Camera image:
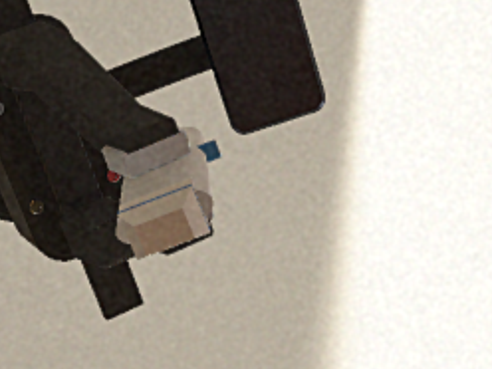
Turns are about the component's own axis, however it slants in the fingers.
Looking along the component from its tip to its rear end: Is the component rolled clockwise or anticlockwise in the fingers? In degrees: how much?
Anticlockwise, 3°
